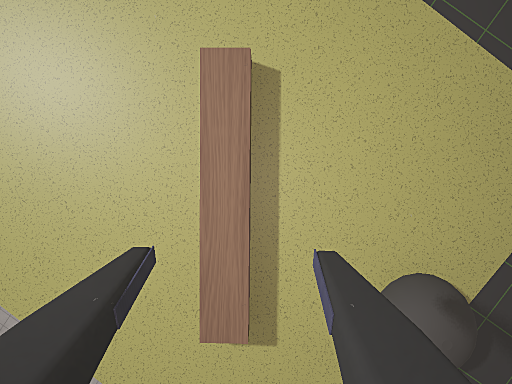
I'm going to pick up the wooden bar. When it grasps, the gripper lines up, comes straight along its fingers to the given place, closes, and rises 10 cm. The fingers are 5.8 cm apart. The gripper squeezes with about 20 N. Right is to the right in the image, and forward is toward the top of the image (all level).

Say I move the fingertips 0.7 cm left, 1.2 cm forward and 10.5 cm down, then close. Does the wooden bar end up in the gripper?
Yes
